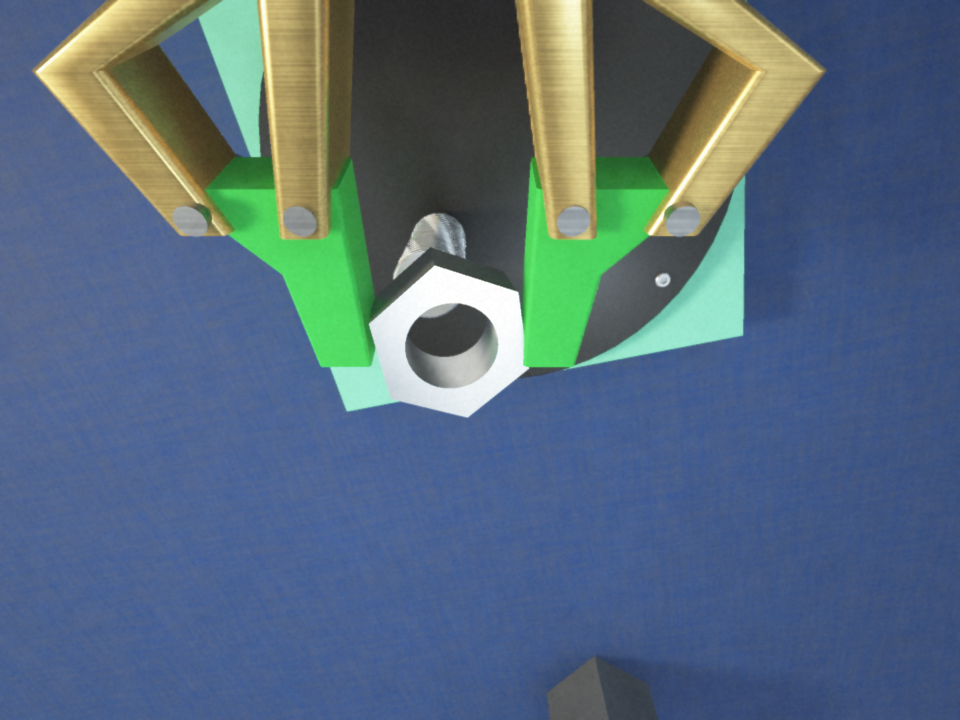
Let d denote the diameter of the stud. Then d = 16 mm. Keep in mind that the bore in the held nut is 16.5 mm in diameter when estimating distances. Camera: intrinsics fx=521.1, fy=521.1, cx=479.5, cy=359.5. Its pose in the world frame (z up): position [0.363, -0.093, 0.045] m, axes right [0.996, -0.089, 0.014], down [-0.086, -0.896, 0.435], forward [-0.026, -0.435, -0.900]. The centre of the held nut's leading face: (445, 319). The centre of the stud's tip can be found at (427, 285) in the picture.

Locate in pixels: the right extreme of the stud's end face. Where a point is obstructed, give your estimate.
(460, 292)
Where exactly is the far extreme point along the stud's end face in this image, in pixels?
(422, 316)
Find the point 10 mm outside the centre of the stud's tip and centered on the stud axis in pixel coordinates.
(424, 301)
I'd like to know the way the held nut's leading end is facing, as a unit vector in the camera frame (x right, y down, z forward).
[-0.14, -0.43, 0.89]
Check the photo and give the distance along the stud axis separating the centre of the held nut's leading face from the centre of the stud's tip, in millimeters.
14 mm
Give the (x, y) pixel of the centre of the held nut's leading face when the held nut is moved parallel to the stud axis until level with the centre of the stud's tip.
(448, 296)
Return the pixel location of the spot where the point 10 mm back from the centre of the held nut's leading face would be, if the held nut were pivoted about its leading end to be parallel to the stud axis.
(443, 339)
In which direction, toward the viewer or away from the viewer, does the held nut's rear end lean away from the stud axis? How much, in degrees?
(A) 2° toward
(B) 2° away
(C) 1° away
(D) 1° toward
A
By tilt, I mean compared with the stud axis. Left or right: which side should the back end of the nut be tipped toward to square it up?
Left
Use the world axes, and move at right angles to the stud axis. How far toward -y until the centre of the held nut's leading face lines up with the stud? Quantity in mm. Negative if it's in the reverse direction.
-3
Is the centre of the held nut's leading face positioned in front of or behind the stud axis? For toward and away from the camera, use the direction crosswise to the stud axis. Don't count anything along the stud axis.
Behind
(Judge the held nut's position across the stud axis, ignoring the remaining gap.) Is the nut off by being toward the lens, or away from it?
Away from the lens, 2 mm.
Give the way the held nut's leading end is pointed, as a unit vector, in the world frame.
[-0.13, 0.01, -0.99]
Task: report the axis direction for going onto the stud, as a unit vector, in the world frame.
[0.00, 0.00, -1.00]
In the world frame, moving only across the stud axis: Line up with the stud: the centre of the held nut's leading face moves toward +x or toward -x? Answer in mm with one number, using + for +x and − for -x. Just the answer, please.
-4
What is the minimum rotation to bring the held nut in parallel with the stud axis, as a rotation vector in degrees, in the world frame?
[0, -7, 0]
